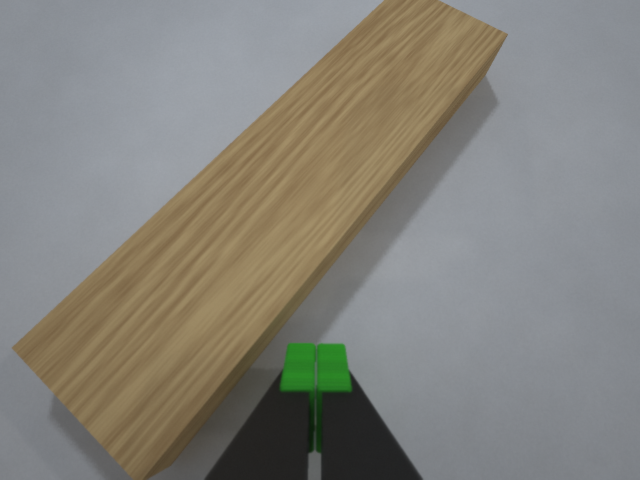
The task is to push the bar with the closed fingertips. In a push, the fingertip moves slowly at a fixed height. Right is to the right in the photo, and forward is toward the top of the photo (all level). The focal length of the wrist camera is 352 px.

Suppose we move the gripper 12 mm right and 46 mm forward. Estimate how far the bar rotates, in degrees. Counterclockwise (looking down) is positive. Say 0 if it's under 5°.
0

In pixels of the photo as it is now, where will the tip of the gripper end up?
(356, 206)
